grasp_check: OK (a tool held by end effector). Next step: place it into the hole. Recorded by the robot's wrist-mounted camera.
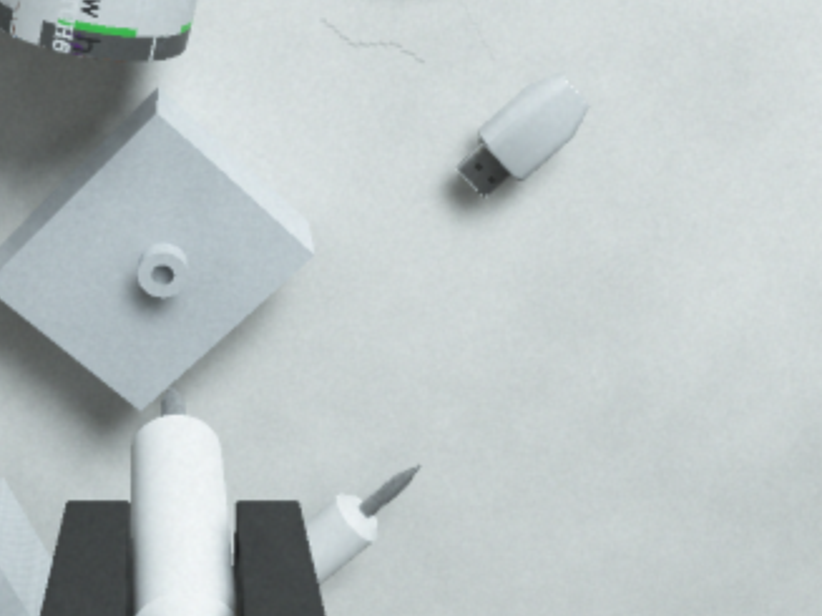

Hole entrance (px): [162, 275]
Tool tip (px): [172, 387]
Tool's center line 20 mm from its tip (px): [176, 464]
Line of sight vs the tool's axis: 30 degrees
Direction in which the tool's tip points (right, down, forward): [-0.03, -0.54, 0.84]
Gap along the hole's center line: 44 mm
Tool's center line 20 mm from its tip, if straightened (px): [171, 466]
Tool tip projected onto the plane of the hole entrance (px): [173, 255]
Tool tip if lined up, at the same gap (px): [158, 409]

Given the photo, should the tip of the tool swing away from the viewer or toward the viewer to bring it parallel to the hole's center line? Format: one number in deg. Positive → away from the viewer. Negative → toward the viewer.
-1

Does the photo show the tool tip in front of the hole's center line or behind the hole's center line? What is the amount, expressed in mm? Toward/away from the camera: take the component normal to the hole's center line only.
4 mm in front

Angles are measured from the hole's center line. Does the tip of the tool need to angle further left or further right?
Further right

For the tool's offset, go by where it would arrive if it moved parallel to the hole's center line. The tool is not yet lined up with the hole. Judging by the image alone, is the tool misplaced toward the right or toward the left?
Toward the right
